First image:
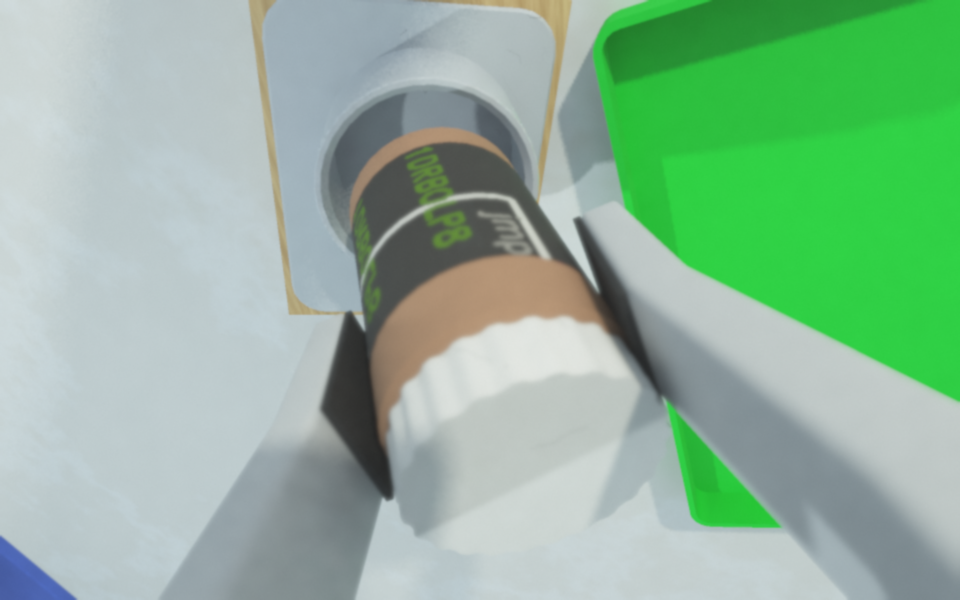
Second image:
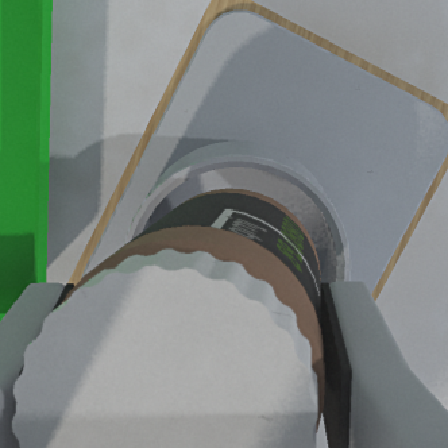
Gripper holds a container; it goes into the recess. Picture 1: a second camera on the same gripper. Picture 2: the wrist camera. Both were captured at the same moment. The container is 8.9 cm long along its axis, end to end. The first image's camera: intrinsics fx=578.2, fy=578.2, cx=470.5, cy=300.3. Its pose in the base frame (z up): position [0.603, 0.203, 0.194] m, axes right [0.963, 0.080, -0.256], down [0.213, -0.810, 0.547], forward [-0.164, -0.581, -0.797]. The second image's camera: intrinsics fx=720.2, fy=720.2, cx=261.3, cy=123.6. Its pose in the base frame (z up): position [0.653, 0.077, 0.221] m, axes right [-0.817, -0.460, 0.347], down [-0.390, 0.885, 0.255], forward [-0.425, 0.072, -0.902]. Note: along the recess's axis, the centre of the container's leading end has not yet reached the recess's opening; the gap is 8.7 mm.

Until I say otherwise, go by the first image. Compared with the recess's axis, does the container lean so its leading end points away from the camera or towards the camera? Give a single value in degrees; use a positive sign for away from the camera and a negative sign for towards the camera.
-2

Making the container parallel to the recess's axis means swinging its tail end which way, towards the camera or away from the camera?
towards

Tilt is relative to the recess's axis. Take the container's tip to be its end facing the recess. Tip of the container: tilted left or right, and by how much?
Left by 7°

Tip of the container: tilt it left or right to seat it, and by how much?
Right by 7°

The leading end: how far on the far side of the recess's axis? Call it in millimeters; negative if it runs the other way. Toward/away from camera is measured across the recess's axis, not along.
+0.5
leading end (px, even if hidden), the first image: (435, 207)
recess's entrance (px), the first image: (428, 193)
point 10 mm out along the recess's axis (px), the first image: (430, 209)
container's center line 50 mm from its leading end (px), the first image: (479, 321)
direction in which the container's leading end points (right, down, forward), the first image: [-0.23, -0.60, 0.77]
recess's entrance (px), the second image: (236, 268)
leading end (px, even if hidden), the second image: (232, 275)
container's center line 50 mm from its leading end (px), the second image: (203, 334)
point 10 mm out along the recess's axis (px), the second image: (236, 279)
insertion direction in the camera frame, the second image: [-0.03, -0.10, 0.99]
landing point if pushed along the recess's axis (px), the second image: (232, 265)
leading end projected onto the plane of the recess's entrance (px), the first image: (434, 194)
